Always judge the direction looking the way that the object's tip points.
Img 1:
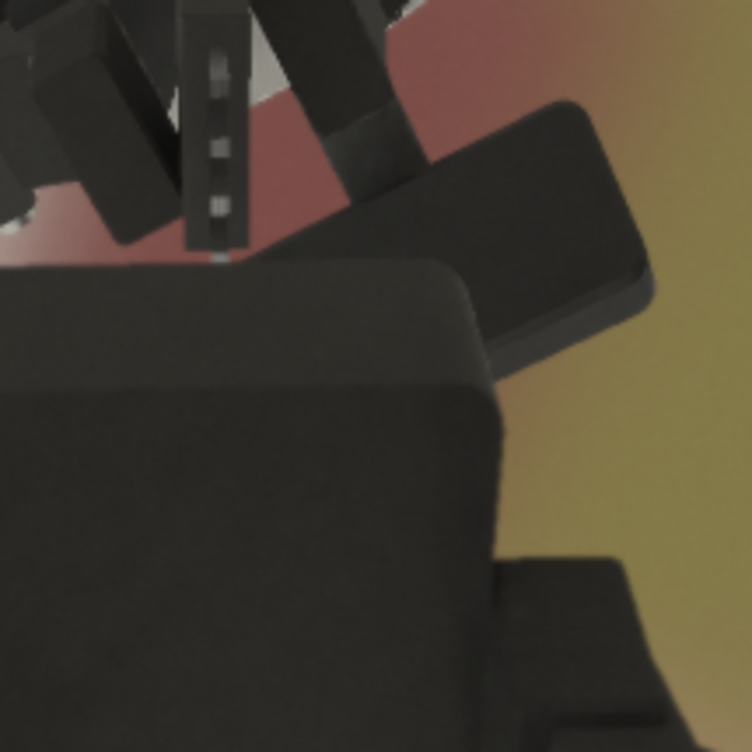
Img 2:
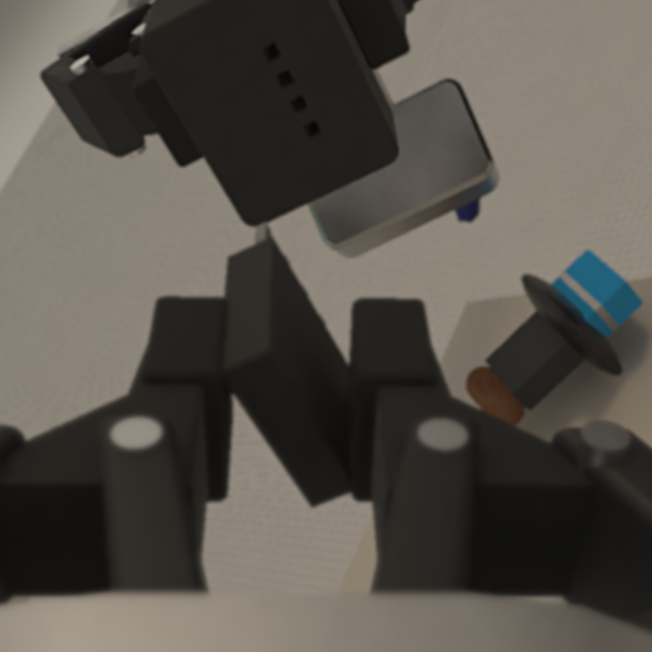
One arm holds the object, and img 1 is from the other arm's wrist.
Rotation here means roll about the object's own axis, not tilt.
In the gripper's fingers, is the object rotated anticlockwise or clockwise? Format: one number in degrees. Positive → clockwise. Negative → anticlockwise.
-28
